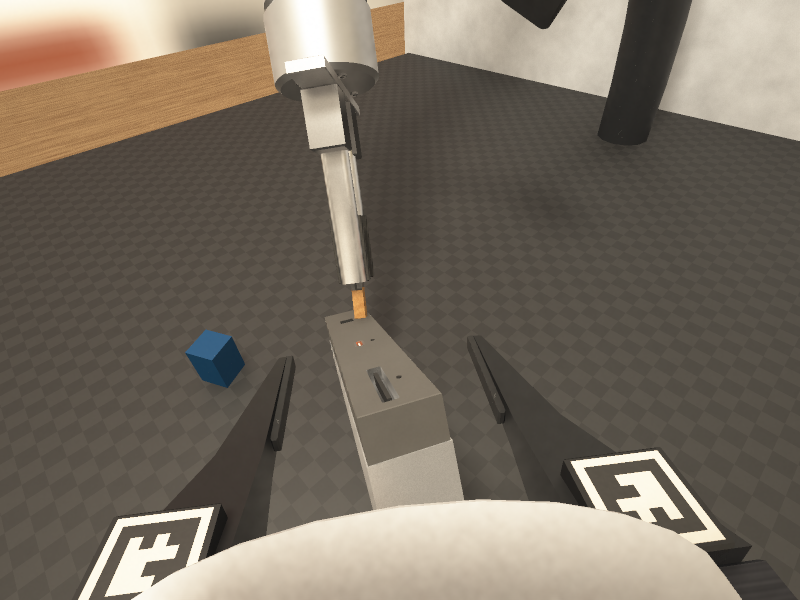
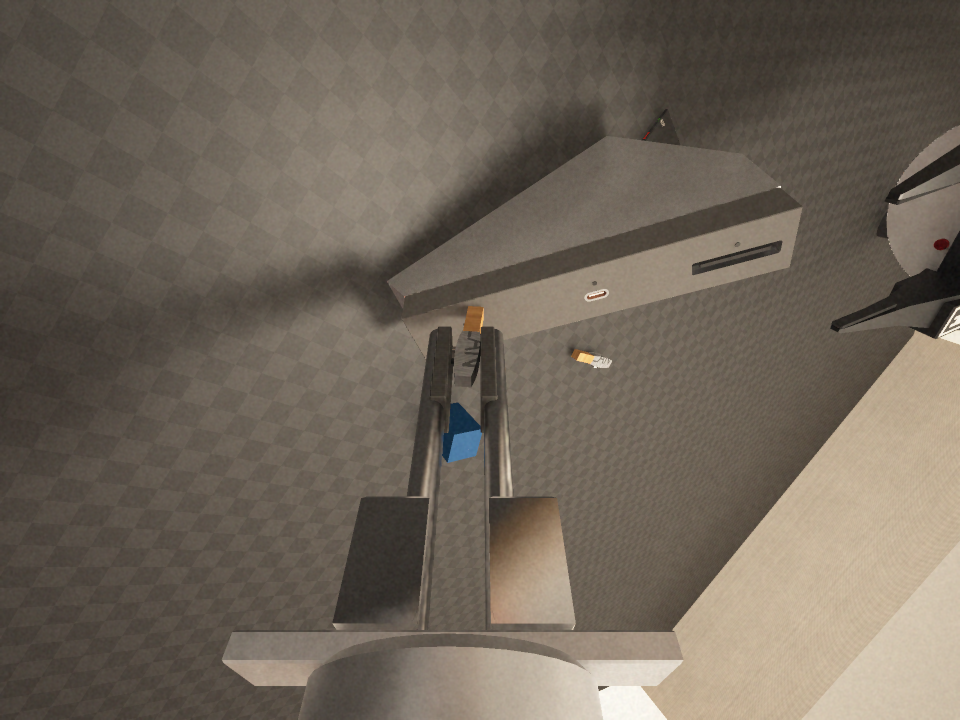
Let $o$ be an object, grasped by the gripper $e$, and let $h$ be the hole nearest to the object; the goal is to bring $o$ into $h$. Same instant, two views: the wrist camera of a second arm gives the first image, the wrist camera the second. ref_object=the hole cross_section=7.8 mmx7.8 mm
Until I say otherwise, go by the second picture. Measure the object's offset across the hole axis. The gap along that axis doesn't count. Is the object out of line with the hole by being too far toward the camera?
Yes

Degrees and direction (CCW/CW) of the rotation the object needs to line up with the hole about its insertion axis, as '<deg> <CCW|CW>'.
18 CCW

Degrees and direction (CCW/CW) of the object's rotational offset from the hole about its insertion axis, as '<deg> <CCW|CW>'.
18 CW

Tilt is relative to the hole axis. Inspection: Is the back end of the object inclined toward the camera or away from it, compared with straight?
The back end is inclined 5° toward the camera.

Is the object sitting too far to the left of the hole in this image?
No

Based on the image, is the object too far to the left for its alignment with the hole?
No

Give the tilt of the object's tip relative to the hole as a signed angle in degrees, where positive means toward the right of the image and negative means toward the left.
+7°

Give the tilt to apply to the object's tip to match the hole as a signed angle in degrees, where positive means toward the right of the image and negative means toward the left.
-7°
